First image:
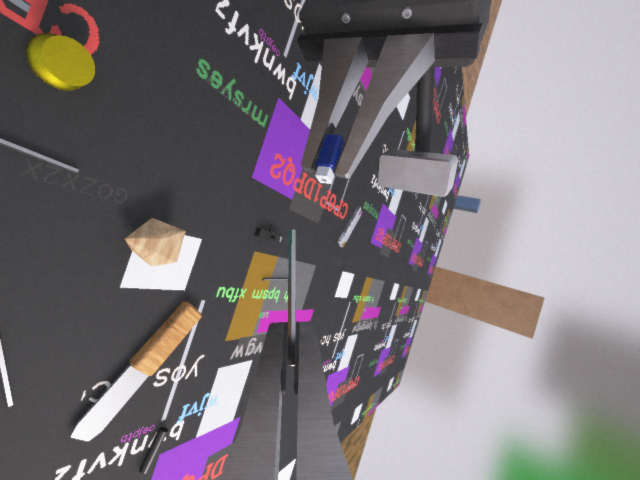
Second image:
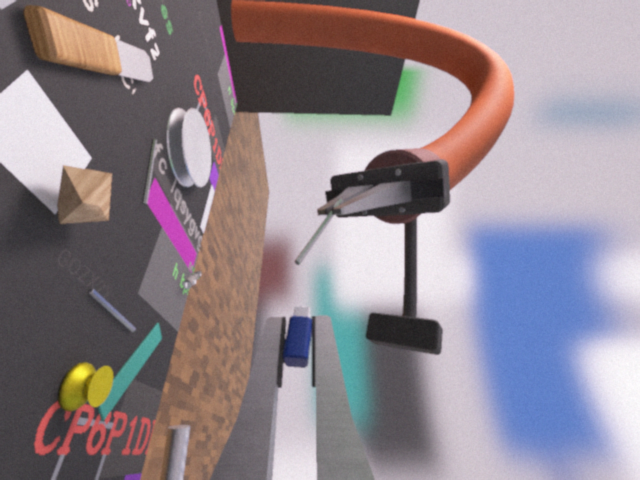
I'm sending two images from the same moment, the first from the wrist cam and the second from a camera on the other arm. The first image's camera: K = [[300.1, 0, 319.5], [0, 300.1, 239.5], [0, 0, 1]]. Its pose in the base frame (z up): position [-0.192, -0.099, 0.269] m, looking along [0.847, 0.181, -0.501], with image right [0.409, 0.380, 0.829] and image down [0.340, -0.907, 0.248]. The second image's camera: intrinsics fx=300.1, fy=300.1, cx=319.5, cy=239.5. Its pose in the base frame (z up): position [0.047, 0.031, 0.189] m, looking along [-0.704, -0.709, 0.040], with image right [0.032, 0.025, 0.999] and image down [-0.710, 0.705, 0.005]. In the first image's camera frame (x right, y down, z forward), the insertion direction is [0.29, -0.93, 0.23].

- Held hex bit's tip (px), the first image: (292, 230)
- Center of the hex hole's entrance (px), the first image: (323, 179)
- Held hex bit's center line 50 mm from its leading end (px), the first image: (291, 337)
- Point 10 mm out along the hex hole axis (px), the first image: (317, 197)
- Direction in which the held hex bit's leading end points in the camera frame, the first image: [-0.03, -0.92, 0.39]
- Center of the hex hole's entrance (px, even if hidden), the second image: (302, 310)
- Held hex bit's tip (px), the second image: (297, 263)
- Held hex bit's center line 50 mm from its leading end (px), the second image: (334, 210)
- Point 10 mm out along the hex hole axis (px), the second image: (305, 292)
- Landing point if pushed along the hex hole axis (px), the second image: (288, 311)
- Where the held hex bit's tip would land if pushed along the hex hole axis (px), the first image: (310, 177)
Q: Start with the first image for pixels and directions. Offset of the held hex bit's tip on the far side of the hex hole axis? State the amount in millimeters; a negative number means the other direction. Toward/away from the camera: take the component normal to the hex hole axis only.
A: +1.9
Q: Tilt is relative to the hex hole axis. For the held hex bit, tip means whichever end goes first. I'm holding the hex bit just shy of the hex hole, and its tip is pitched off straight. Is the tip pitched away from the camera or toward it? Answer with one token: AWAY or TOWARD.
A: AWAY
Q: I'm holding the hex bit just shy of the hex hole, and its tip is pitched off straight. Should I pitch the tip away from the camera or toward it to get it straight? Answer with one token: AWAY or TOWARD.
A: TOWARD
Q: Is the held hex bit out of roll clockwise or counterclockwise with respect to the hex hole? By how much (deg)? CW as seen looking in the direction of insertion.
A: Hard to tell from this view: somewhere between 36° clockwise and 2° counterclockwise. I'd look again from closer, or from another side.
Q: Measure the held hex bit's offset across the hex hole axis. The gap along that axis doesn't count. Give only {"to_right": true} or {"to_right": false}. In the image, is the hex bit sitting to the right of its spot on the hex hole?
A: {"to_right": false}
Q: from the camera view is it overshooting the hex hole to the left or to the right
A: to the left
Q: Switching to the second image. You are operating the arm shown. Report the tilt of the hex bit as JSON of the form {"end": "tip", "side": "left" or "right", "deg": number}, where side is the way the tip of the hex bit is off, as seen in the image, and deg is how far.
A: {"end": "tip", "side": "left", "deg": 20}
